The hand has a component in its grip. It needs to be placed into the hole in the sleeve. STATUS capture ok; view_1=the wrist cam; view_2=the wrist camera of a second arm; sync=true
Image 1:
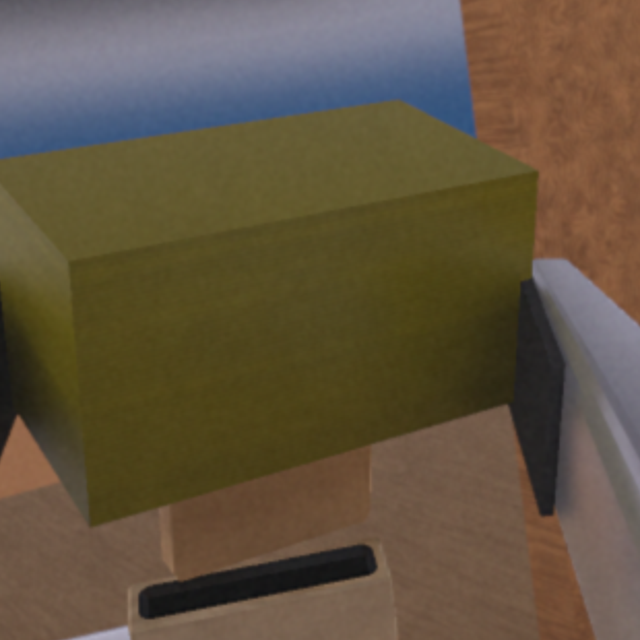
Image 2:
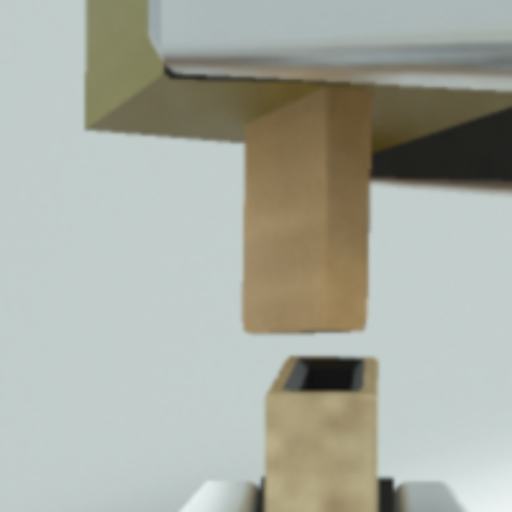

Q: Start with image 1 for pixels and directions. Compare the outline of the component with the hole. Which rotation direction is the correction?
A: Clockwise

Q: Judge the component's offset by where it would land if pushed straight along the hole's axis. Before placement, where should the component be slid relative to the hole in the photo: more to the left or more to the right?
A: It should be slid more to the left.

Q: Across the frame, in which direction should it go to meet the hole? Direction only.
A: left

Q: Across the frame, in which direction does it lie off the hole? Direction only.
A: right

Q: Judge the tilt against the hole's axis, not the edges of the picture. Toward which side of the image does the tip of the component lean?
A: Left

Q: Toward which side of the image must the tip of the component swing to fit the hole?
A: Right

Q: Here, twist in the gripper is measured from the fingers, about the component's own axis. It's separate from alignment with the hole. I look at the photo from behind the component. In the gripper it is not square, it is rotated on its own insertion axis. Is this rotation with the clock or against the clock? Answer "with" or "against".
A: against

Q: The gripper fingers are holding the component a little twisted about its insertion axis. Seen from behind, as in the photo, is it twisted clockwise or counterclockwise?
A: Counterclockwise

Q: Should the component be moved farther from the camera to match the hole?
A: No
